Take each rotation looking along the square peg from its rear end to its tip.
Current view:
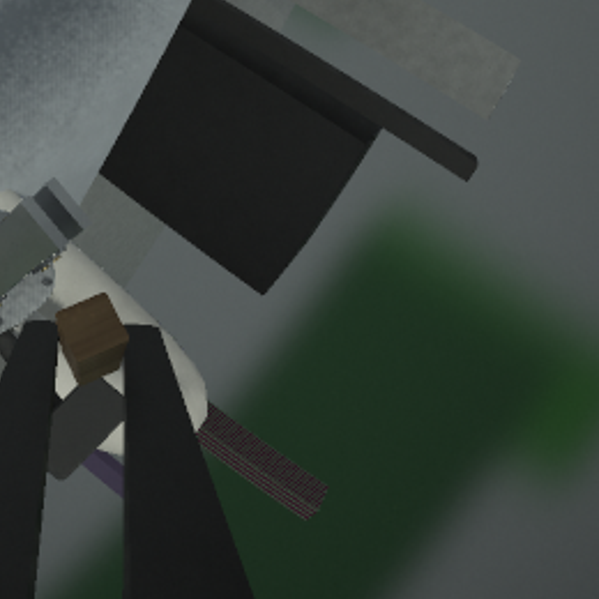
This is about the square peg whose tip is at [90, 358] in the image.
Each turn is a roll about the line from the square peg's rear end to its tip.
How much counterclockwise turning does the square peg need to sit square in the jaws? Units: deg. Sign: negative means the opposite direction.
-27
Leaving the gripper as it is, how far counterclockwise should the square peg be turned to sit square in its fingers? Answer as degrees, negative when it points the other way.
-27
